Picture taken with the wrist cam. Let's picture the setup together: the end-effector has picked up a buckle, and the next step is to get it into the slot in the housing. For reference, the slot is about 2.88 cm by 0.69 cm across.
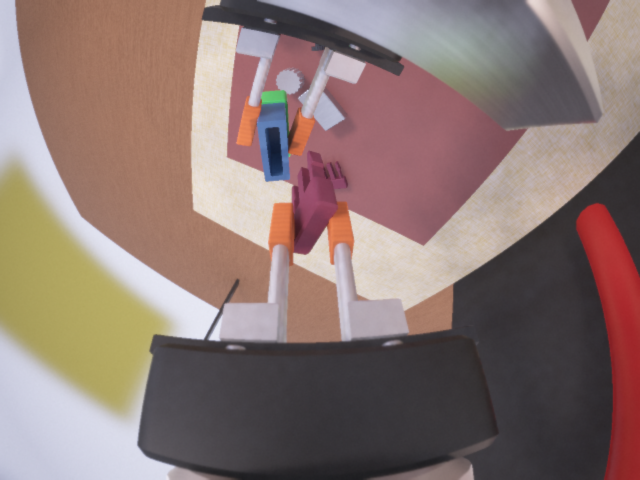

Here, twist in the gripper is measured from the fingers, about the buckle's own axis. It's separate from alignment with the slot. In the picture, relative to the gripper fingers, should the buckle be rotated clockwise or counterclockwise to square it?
It should be rotated counterclockwise.
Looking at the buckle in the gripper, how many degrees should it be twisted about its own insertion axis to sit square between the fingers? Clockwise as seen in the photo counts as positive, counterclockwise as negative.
-22°
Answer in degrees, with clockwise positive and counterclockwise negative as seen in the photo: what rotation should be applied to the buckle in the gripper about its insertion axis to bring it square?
-22°
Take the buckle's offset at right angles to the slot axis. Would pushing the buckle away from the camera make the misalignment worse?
Yes
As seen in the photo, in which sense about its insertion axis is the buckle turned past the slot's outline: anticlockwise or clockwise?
clockwise
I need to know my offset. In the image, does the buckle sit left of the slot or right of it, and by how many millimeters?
Right of it, 14.4 mm
